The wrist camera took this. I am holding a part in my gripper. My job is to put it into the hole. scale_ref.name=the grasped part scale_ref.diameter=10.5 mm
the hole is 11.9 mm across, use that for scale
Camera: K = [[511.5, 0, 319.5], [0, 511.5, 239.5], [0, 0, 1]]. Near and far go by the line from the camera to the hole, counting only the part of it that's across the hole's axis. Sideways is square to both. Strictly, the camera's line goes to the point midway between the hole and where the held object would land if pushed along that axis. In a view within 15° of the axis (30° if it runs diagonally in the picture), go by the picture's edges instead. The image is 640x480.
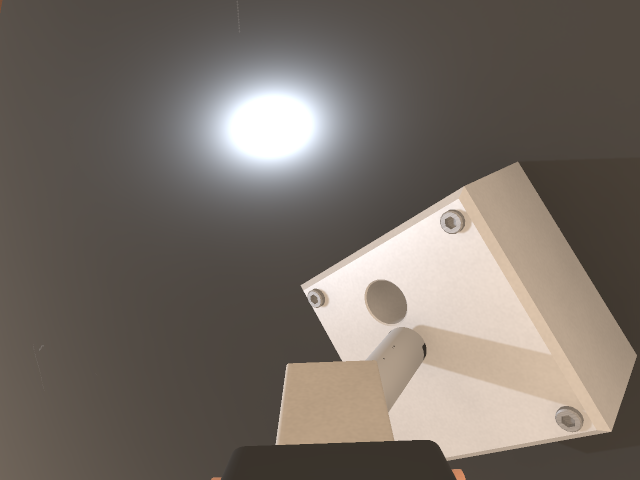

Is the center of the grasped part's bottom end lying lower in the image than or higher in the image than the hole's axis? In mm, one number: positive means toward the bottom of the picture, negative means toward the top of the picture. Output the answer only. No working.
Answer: 11.5

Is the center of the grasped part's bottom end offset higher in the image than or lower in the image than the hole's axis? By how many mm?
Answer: 11.5 mm lower

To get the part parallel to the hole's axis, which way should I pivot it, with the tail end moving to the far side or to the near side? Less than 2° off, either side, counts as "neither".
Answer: Far side

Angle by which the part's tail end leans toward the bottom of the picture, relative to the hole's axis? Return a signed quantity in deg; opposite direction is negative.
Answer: 6.0

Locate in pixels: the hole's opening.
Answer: [385, 302]

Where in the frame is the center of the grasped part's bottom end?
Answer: [406, 345]

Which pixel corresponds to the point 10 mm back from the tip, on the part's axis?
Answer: [391, 365]

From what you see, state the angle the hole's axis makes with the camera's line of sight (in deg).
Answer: 38.5

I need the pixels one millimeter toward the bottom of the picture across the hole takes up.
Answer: 4.0

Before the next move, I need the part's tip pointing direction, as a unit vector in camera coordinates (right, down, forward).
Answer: [0.49, -0.28, 0.83]

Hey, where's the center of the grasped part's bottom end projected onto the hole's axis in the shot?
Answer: [379, 306]

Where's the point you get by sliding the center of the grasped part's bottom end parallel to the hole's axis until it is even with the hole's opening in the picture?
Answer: [411, 341]

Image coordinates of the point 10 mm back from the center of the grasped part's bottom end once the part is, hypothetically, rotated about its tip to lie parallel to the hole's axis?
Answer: [385, 363]
